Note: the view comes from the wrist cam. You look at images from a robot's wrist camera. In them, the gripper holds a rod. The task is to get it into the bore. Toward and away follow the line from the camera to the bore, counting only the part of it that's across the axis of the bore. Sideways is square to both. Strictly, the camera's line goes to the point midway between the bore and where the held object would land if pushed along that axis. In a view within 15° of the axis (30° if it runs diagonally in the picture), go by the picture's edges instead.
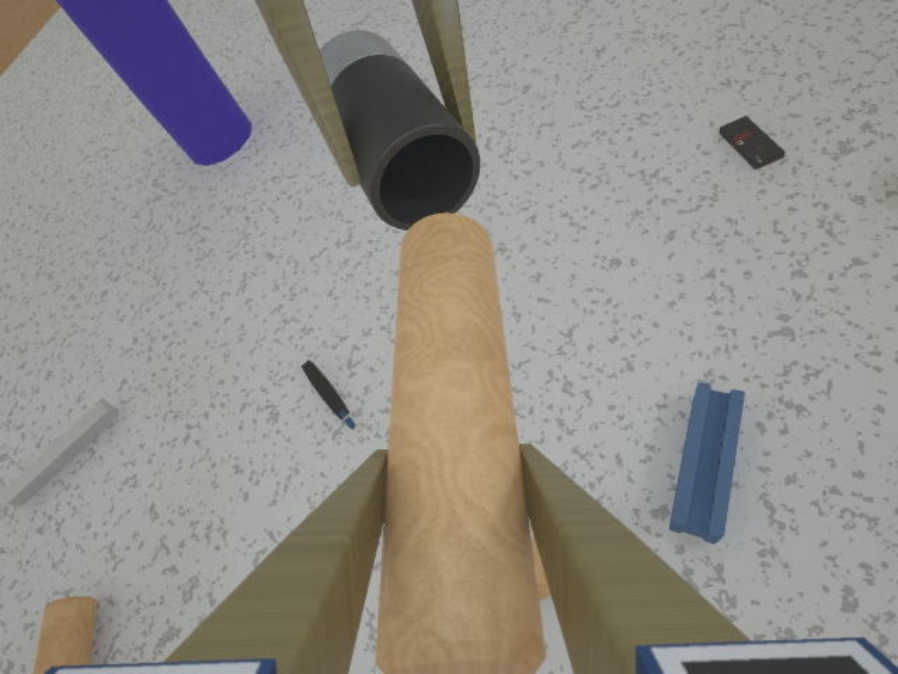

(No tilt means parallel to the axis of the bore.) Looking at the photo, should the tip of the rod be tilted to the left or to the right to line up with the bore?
To the left.

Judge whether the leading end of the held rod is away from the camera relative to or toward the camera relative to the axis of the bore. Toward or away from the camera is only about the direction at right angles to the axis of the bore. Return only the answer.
Away

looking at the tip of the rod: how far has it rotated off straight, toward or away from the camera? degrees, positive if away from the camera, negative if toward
+15.0°
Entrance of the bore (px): (427, 182)
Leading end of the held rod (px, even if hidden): (446, 247)
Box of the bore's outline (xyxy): [379, 134, 472, 223]
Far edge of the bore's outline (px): (447, 212)
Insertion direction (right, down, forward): [-0.42, -0.72, 0.56]
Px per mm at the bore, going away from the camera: 2.8
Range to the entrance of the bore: 15.5 cm
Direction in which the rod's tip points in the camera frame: [-0.02, -0.74, 0.68]
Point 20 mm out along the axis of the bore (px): (457, 224)
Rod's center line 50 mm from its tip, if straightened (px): (535, 383)
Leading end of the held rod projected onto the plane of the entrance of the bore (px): (425, 216)
